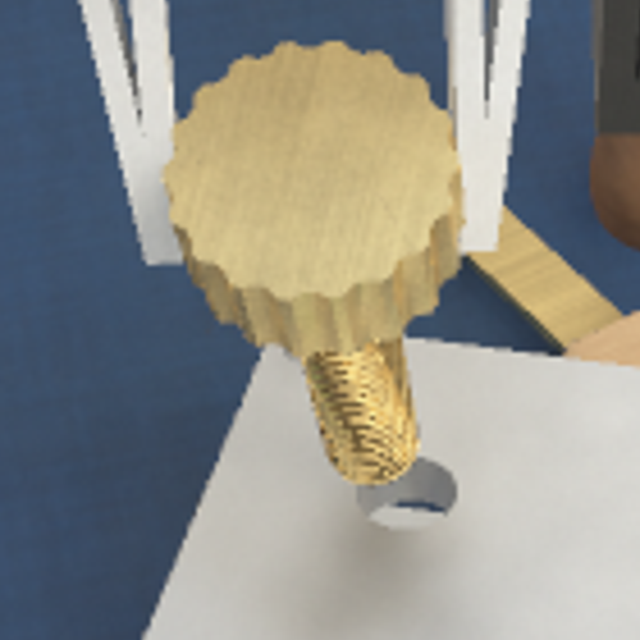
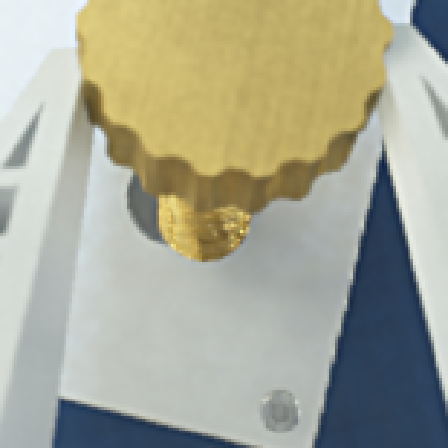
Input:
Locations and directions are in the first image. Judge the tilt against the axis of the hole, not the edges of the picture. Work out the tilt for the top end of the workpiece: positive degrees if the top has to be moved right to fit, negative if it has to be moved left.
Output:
+3°

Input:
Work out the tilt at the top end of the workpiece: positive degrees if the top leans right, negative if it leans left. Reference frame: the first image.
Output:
-3°

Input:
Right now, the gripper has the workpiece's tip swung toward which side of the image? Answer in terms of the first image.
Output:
Right

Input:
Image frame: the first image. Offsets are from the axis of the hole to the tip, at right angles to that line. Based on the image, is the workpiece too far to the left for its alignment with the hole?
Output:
Yes

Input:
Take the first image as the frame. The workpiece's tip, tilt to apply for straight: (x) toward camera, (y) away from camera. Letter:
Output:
x

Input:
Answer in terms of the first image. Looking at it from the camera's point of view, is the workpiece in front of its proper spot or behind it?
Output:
behind

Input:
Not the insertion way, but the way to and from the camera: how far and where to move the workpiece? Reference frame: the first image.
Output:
2.7 mm closer to the camera
